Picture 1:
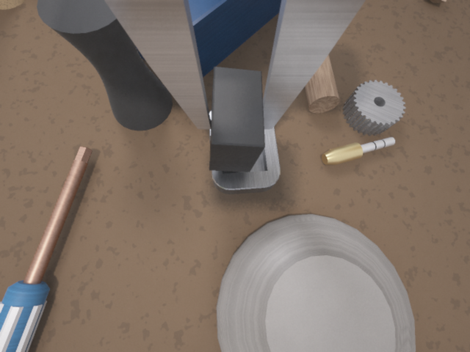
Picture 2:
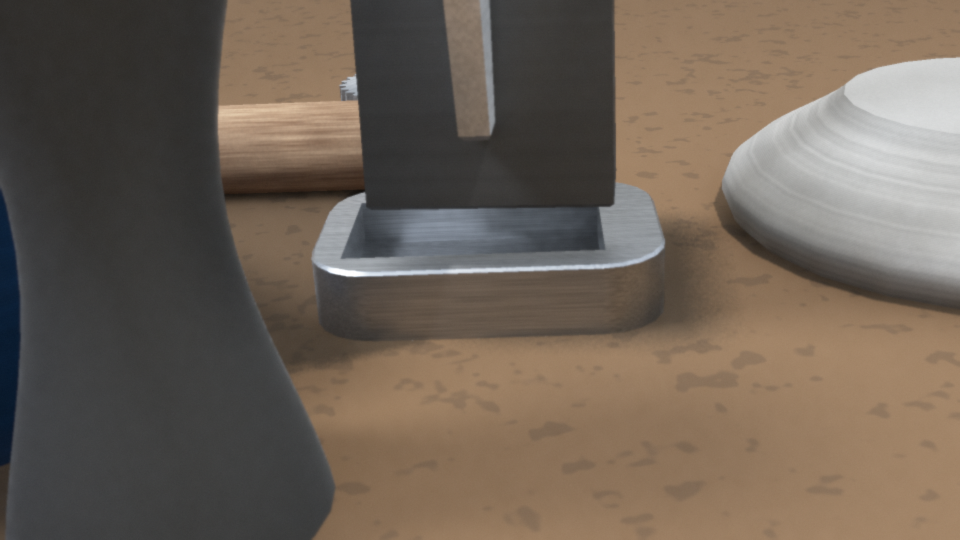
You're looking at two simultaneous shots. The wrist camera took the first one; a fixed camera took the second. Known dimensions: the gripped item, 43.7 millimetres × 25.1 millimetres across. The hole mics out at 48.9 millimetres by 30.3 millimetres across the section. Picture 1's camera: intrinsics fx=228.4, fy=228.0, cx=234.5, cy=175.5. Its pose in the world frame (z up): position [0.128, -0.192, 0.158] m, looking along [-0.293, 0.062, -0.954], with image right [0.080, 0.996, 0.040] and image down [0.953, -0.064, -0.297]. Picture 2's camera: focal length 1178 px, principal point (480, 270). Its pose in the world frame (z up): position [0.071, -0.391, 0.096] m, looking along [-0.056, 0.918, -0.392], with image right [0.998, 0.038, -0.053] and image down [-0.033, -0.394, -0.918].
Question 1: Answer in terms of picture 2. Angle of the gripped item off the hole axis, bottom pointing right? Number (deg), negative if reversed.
0
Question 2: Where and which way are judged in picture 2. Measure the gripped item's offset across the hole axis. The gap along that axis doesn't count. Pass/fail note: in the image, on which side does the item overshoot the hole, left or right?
Right
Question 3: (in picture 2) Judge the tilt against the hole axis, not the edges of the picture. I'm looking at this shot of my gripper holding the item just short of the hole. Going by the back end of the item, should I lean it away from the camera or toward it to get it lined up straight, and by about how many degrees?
Toward the camera, 5°
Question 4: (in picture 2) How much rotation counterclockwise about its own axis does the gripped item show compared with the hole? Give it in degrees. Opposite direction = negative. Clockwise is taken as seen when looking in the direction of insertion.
-5
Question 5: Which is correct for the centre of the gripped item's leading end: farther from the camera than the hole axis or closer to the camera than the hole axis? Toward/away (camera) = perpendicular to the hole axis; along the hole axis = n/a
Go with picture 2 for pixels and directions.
closer
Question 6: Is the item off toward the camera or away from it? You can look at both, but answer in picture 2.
toward
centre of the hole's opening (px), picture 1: (241, 139)
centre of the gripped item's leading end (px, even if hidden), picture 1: (229, 139)
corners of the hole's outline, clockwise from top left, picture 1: (218, 109), (259, 107), (267, 170), (222, 173)
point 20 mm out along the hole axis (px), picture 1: (244, 124)
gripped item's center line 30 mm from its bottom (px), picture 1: (236, 114)
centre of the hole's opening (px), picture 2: (475, 224)
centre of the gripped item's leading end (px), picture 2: (496, 192)
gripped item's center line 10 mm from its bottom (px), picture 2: (494, 138)
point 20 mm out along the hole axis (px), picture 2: (469, 126)
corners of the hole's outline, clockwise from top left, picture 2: (361, 202), (596, 194), (605, 249), (340, 258)
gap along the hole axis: 9.8 mm
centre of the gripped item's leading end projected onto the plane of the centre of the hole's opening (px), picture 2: (499, 241)
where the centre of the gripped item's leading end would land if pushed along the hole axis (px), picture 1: (229, 146)
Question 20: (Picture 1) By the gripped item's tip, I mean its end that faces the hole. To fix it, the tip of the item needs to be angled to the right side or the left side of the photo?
It needs to be angled to the right side.
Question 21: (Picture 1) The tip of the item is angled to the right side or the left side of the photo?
It is angled to the left side.
